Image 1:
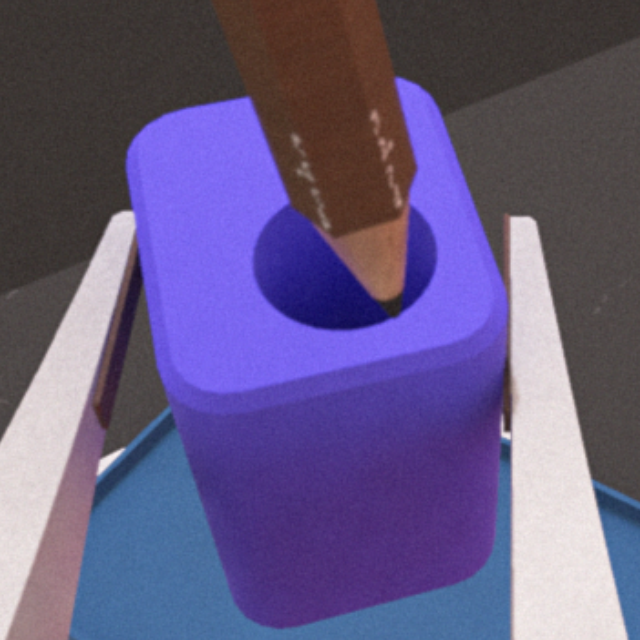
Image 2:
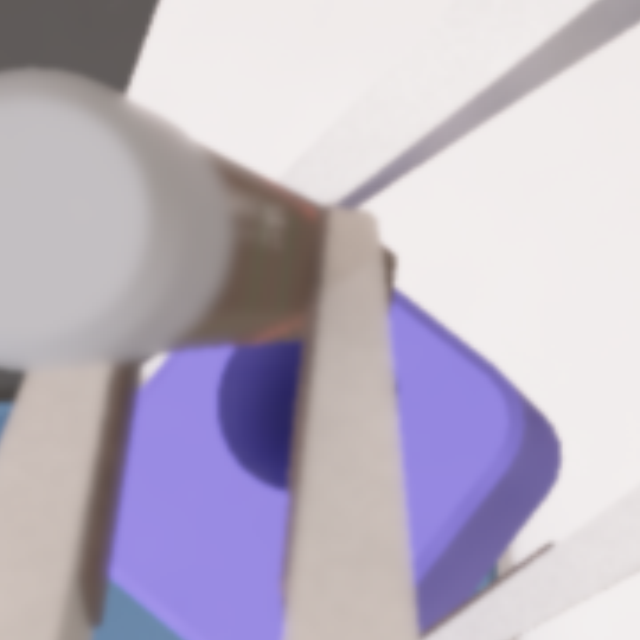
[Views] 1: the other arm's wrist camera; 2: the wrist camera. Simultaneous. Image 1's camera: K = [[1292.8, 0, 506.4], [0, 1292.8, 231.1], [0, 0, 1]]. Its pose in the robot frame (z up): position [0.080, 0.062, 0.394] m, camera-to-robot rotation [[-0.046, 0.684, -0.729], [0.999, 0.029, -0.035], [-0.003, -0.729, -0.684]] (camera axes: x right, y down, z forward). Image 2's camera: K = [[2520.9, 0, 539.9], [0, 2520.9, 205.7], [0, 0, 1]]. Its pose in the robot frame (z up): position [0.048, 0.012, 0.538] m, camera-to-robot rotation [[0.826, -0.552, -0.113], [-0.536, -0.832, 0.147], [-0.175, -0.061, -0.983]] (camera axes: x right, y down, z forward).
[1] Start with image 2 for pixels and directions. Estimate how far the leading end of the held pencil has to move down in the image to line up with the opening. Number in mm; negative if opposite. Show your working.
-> Leading end at (358, 280), opening at (307, 401)
Gap along the axis ≈ 5.6 mm
Pushed straight in, it lands at (368, 289)
Its miss has a component of 112.1 px up in the image
Scale that way ≈ 10.63 px/mm
Offset = 112.1 / 10.63 = 10.5 mm
Final answer: 10.5

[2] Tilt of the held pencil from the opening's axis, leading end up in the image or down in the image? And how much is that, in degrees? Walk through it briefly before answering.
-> Leading end at (358, 280)
50 mm back along its center line: (307, 271)
If it were straight, that would be at (250, 185)
The difference has a component of 85.2 px down in the image
At about 13.72 px/mm, that's 85.2 / 13.72 = 6.2 mm
Its rear end leans asin(6.2 / 50) = 7° that way, so its leading end points up in the image
Final answer: up, 7°

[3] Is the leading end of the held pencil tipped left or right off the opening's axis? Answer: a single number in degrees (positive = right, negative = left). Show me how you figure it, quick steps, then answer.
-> Leading end at (358, 280)
50 mm back along its center line: (307, 271)
If it were straight, that would be at (250, 185)
The difference has a component of 57.3 px right
At about 13.72 px/mm, that's 57.3 / 13.72 = 4.2 mm
Its rear end leans asin(4.2 / 50) = 5° that way, so its leading end points left
Final answer: -5

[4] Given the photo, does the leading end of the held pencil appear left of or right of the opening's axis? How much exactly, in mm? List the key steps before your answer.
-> Leading end at (358, 280), opening at (307, 401)
Gap along the axis ≈ 5.6 mm
Pushed straight in, it lands at (368, 289)
Its miss has a component of 59.5 px right
Scale that way ≈ 10.57 px/mm
Offset = 59.5 / 10.57 = 5.6 mm
Final answer: right, 5.6 mm
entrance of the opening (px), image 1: (345, 255)
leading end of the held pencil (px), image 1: (395, 313)
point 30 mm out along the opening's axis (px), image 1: (319, 10)
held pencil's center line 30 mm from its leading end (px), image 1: (313, 55)
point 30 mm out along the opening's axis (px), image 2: (242, 368)
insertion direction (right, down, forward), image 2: [0.09, 0.17, 0.98]
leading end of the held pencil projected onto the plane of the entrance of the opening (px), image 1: (397, 350)

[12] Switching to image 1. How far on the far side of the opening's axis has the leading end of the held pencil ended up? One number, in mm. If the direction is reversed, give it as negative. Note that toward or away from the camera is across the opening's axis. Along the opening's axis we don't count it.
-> -11.3

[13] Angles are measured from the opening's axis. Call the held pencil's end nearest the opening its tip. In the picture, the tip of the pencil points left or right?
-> right

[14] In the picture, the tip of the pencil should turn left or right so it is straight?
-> left
